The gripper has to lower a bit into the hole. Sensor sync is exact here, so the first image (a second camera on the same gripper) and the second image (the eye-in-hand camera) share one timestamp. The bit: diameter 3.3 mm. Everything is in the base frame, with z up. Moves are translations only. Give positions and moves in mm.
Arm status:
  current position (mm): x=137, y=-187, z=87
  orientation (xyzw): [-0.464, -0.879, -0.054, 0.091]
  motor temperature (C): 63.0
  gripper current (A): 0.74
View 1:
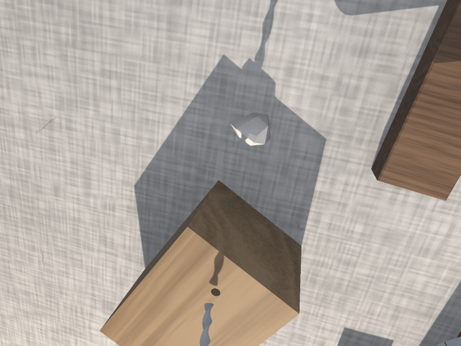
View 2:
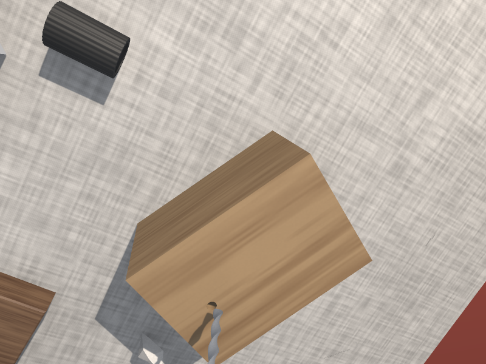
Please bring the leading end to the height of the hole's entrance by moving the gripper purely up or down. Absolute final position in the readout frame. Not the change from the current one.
x=137, y=-187, z=82
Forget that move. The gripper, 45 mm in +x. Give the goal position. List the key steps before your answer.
Now at x=137, y=-187, z=87
Move by x=45, y=0, z=0
x: 137 + 45 = 182
y: -187 + 0 = -187
z: 87 + 0 = 87
So: x=182, y=-187, z=87
